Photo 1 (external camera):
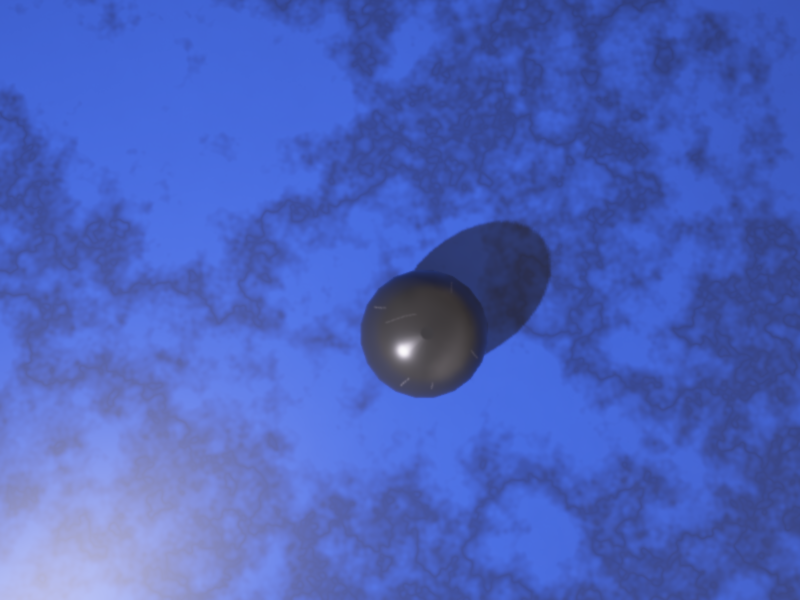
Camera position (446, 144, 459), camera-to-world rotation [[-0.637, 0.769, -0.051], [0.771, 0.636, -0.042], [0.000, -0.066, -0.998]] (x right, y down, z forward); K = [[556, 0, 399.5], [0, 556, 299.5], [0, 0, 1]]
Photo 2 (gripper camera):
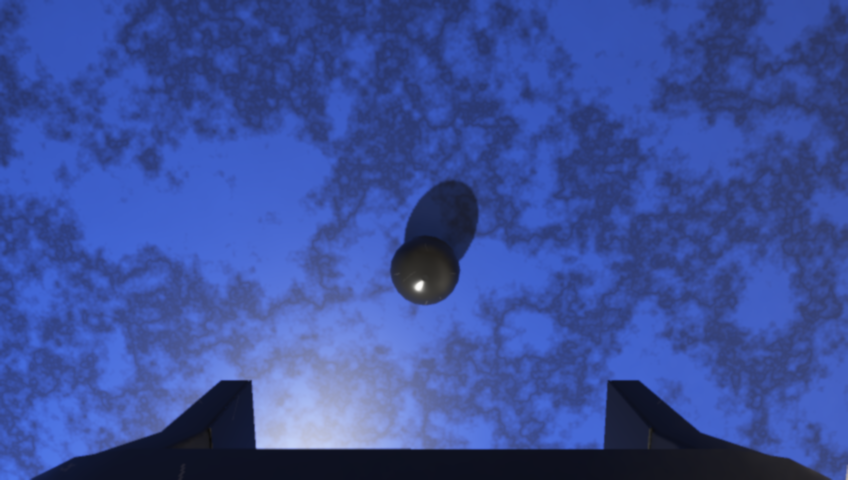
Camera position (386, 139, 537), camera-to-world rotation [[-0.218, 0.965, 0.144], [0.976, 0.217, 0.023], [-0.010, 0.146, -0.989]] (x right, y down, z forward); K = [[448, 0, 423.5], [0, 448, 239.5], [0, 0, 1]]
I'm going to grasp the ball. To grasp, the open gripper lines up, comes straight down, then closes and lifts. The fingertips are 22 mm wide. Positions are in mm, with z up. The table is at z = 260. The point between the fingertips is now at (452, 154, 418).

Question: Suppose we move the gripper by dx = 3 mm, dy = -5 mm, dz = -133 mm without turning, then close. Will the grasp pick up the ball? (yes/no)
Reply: yes

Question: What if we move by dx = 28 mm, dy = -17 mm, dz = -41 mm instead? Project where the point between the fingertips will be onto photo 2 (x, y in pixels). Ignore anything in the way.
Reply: (370, 416)

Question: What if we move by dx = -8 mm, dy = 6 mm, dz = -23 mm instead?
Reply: (451, 360)

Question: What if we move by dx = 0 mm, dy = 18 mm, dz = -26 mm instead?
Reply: (478, 386)

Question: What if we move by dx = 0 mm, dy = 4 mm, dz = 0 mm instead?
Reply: (443, 419)

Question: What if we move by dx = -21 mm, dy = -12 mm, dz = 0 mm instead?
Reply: (402, 338)

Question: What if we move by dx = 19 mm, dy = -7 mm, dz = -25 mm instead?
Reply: (396, 424)

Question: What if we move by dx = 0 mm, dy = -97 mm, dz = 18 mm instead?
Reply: (35, 373)

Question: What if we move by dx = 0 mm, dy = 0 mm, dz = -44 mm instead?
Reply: (428, 355)
